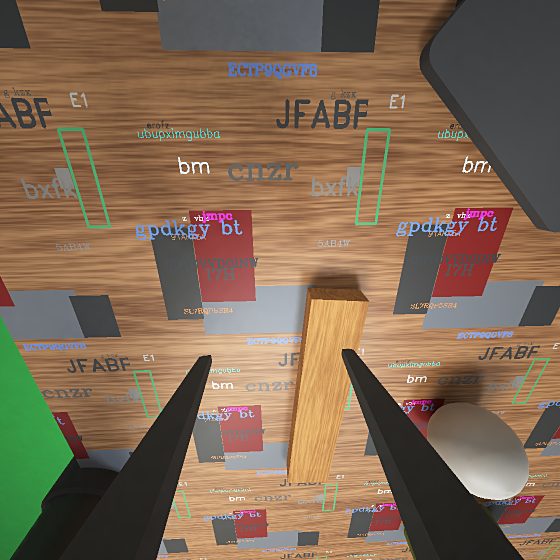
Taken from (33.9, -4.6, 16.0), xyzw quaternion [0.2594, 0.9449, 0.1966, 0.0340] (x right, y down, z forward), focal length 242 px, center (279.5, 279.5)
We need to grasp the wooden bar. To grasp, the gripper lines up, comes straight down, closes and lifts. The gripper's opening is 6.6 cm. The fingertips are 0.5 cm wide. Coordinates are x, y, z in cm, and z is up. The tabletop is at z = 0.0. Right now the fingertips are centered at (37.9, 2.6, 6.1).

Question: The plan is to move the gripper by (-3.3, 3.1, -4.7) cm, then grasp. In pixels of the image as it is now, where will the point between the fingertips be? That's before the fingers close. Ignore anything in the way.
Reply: (338, 320)

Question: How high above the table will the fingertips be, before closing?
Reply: 1.5 cm

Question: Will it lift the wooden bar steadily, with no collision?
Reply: Yes
